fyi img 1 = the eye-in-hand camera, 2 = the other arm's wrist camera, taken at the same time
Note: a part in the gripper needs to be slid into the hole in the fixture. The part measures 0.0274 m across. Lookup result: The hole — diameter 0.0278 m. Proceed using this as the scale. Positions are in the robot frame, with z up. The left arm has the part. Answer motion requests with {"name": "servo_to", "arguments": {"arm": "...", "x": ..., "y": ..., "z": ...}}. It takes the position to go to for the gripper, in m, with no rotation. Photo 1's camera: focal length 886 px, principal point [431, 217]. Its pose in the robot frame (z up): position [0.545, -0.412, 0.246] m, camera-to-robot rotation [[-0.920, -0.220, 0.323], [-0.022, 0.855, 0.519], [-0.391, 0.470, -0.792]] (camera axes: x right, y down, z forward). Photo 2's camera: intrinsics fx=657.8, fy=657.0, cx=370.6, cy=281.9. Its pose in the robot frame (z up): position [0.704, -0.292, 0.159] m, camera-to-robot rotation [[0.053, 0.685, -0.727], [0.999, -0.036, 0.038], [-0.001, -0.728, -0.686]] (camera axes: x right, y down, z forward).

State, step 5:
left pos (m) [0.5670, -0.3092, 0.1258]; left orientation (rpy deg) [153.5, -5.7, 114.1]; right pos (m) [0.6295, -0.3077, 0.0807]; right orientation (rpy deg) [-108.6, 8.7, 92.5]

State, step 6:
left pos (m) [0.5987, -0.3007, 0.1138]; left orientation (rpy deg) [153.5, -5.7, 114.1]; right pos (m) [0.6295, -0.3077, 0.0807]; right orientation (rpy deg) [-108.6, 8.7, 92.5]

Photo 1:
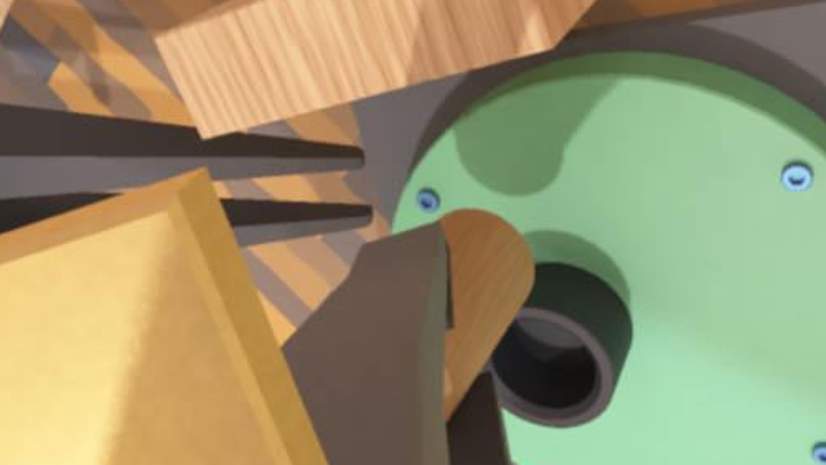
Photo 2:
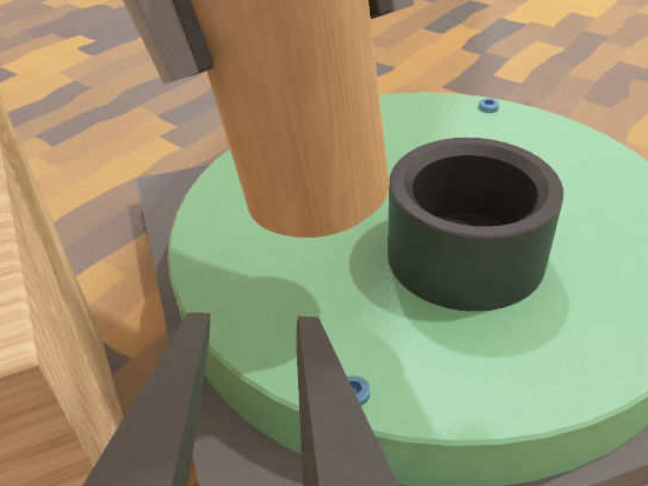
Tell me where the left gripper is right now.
[0.5987, -0.3007, 0.1138]

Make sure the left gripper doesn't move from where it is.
{"name": "servo_to", "arguments": {"arm": "left", "x": 0.5987, "y": -0.3007, "z": 0.1138}}

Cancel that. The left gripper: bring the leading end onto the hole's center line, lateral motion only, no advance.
{"name": "servo_to", "arguments": {"arm": "left", "x": 0.5835, "y": -0.2668, "z": 0.1138}}

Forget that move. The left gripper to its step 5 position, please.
{"name": "servo_to", "arguments": {"arm": "left", "x": 0.5670, "y": -0.3092, "z": 0.1258}}
